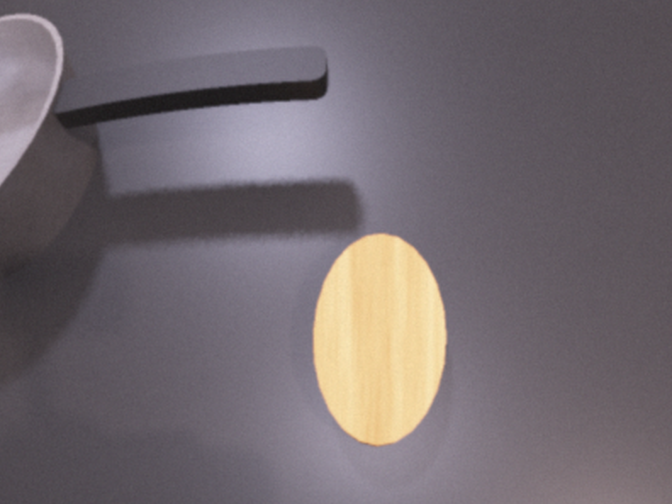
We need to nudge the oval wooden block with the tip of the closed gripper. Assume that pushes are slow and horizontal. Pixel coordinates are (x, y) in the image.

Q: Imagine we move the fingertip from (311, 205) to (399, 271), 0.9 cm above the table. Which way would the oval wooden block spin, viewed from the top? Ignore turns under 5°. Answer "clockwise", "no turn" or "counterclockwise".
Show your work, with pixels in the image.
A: In the image, it goes mostly right.
The center of mass is at (379, 340).
The push's line passes above the center of mass.
Pushing right, above the center of mass, turns it clockwise.
Answer: clockwise
